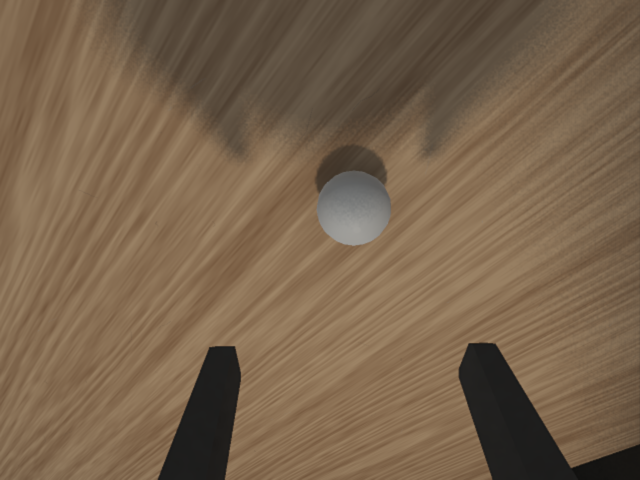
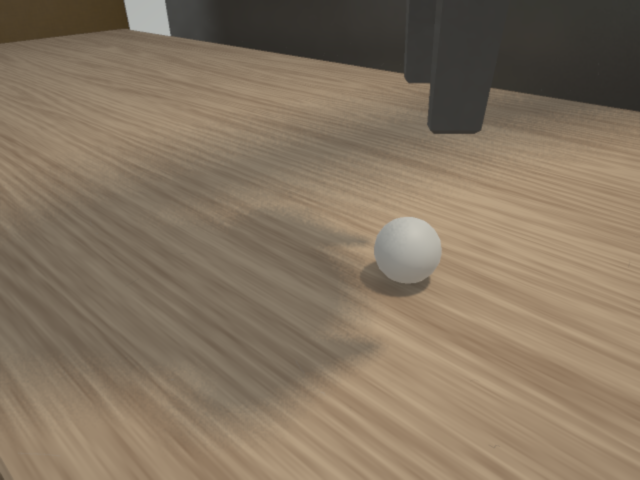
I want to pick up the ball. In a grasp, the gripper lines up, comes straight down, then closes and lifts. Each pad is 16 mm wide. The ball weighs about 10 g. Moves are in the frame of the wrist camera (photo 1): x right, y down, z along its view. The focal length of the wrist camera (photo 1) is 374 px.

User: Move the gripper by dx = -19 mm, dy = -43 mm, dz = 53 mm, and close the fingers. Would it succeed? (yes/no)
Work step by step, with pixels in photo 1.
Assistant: Open fingertips: (221, 218) and (371, 217)
Their height above the table: 19 mm
Way in: a finger hits the ball at (375, 226).
Answer: no
